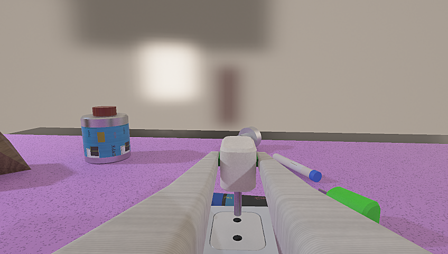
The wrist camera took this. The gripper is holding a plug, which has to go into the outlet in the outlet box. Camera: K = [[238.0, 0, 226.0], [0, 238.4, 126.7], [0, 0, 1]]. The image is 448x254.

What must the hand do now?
It's lined up and straight, so slide it straight in.
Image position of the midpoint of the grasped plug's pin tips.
[237, 206]
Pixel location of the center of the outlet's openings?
[237, 228]
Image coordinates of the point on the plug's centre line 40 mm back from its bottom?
[238, 143]
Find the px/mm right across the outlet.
1.6
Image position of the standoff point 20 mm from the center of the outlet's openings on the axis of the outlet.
[237, 198]
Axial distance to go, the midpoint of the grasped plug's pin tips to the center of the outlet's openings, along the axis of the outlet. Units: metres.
0.0148 m
